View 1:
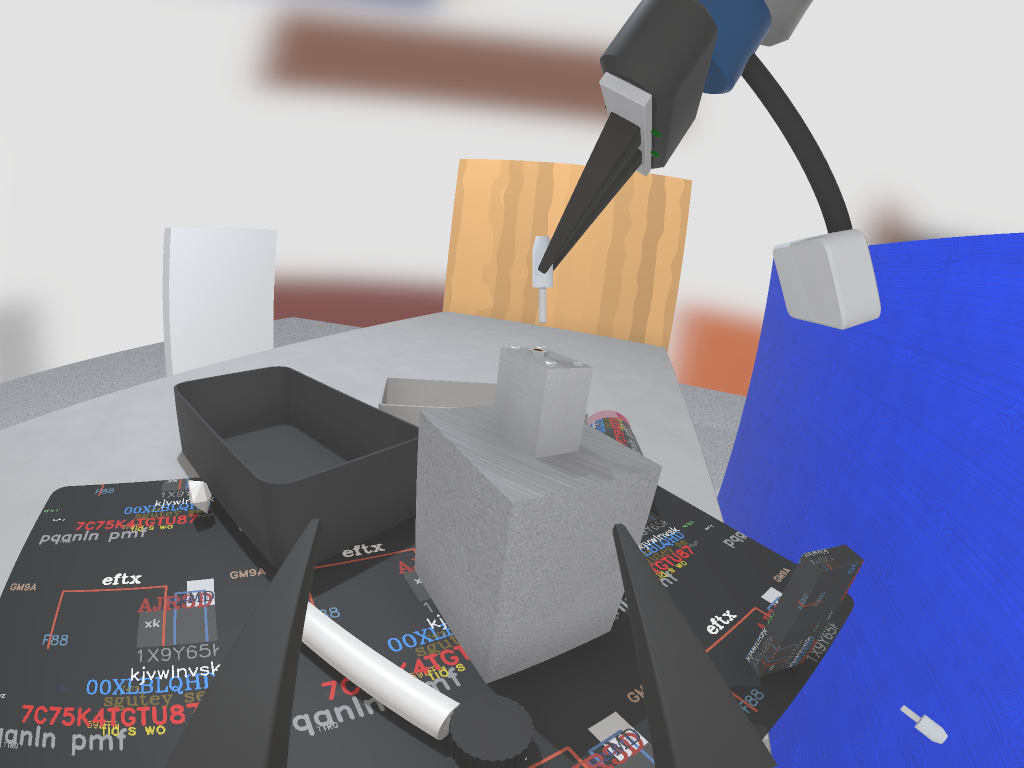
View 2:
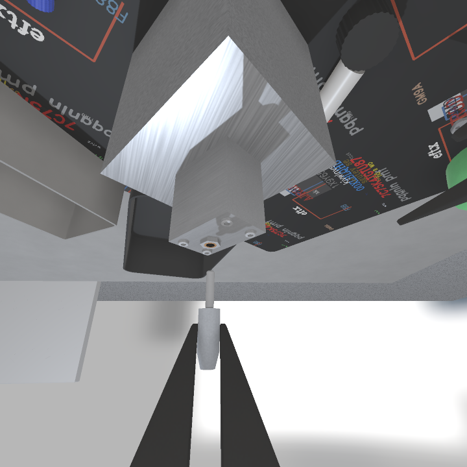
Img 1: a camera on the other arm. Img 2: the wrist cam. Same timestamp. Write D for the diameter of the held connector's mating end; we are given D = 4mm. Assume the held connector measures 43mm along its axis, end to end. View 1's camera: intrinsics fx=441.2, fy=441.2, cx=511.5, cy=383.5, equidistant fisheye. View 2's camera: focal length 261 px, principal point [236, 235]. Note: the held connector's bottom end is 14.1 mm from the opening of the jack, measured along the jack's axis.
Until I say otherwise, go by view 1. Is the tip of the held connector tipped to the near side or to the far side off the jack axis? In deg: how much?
2° to the near side

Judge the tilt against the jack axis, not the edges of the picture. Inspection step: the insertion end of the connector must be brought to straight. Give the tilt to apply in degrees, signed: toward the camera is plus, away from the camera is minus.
-2°

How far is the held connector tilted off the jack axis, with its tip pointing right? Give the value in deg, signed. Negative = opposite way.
7

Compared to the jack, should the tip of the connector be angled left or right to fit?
Left.

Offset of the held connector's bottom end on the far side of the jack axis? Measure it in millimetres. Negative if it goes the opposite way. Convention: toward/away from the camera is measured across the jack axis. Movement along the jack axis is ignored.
-0.6
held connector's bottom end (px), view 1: [542, 323]
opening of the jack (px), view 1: [538, 350]
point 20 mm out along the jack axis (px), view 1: [543, 311]
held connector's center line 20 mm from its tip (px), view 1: [542, 283]
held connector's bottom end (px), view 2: [210, 270]
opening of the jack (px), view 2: [210, 245]
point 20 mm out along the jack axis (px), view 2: [209, 282]
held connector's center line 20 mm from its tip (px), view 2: [209, 313]
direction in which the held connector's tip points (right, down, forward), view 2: [0.00, -0.95, 0.33]
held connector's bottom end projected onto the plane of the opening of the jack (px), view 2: [211, 244]
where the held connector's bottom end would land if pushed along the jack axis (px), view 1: [538, 350]
